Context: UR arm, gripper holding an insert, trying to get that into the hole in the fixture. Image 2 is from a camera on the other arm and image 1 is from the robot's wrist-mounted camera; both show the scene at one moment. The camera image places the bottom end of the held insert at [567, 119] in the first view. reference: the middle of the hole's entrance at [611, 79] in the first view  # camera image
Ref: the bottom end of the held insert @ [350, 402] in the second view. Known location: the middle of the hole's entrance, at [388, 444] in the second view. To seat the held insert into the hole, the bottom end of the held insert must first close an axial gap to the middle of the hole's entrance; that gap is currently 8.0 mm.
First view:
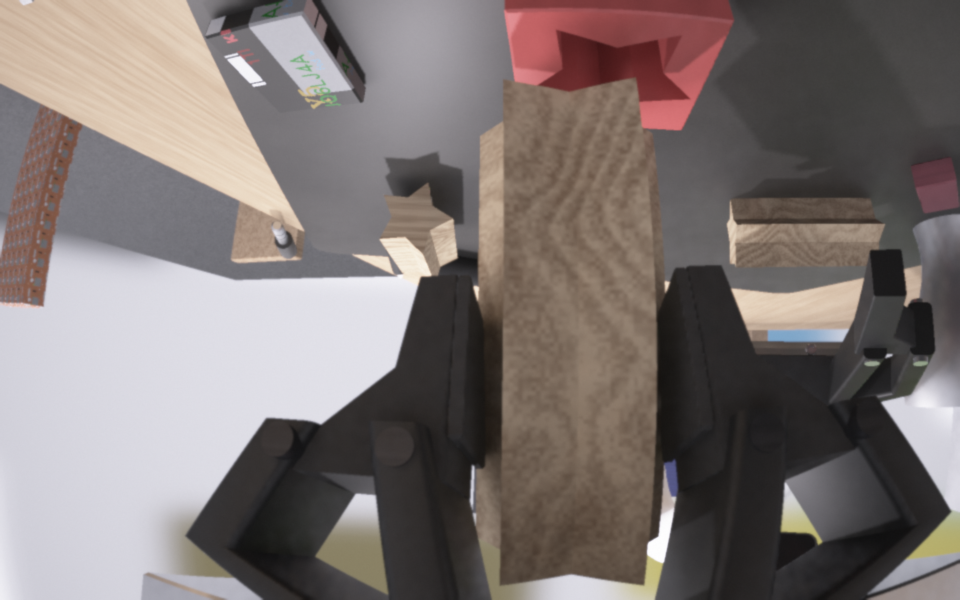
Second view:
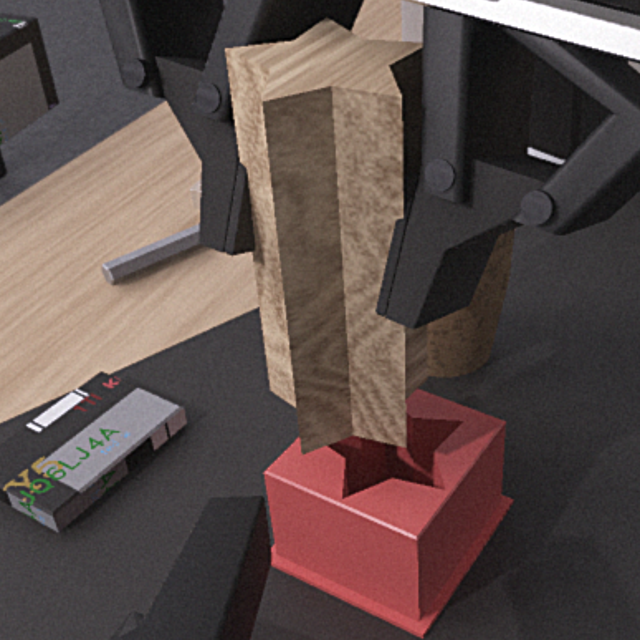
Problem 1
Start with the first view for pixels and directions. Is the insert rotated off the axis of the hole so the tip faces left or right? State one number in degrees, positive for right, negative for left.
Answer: -1.4
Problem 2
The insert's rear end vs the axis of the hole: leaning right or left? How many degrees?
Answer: Right, 1.4 degrees
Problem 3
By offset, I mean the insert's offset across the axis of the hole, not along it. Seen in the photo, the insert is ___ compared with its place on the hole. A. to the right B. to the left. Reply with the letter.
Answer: B
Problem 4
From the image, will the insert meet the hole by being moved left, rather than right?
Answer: No
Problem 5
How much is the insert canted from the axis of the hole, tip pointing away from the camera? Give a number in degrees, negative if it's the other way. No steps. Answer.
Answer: -1.5
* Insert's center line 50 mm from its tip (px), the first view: [573, 438]
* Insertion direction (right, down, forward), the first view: [0.04, -0.99, 0.14]
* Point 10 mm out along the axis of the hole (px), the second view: [387, 405]
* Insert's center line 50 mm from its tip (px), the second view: [336, 168]
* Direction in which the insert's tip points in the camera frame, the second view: [-0.03, 0.77, 0.64]
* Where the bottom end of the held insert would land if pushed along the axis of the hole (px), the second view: [353, 433]
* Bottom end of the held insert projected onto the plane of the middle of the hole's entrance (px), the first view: [566, 80]
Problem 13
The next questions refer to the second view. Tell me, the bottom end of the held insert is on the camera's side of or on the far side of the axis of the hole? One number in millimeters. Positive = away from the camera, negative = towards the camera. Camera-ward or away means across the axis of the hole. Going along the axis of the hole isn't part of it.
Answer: +3.9
